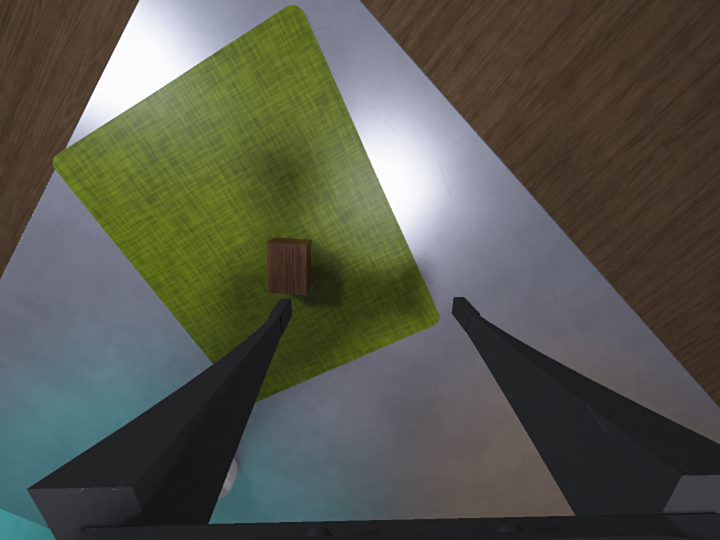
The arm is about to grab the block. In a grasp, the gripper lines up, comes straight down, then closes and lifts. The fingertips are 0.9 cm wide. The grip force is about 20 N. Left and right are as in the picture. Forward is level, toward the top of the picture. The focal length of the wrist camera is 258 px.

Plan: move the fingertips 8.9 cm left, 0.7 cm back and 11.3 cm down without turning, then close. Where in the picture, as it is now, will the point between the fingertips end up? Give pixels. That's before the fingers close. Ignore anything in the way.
[281, 266]

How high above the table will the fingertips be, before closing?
1.5 cm

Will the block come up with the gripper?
Yes

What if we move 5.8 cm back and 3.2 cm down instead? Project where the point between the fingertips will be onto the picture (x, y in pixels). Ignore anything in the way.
[368, 352]

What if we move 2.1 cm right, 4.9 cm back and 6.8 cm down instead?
[389, 321]

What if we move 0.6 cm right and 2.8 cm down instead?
[378, 289]

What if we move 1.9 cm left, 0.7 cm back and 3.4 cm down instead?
[344, 295]

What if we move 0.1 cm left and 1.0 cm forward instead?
[370, 292]

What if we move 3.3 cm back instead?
[371, 350]

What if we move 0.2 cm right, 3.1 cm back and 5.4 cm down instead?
[370, 310]

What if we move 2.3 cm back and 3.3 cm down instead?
[369, 313]
